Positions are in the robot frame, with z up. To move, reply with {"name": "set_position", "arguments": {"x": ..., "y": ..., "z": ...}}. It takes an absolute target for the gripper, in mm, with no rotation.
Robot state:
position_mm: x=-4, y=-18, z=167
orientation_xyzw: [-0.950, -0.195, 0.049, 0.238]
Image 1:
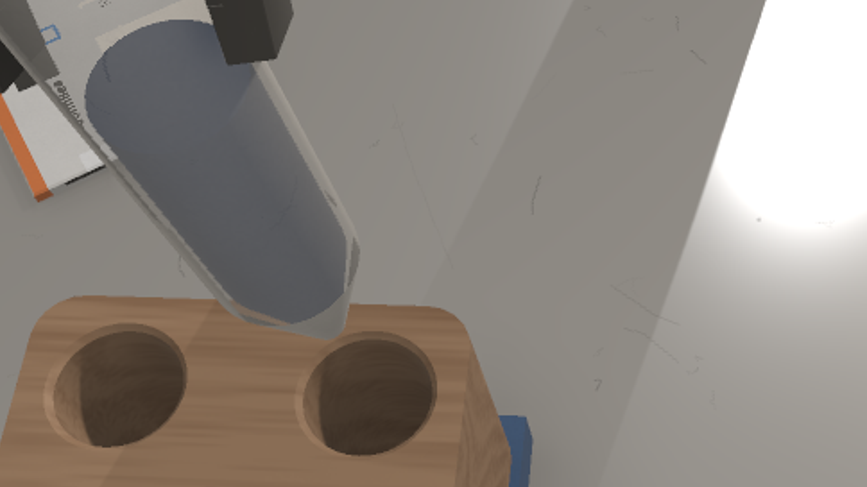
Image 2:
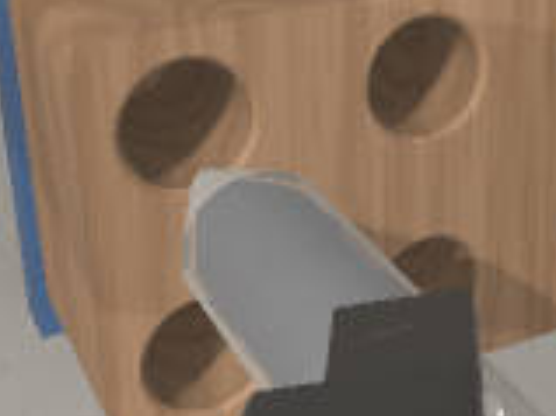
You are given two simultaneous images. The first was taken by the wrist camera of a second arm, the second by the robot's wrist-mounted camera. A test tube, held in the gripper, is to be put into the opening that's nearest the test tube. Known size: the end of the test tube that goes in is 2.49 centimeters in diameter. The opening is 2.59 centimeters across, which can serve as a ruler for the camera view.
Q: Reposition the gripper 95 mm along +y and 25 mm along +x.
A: {"name": "set_position", "arguments": {"x": 21, "y": 77, "z": 167}}

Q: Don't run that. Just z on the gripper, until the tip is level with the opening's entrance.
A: {"name": "set_position", "arguments": {"x": -4, "y": -18, "z": 146}}
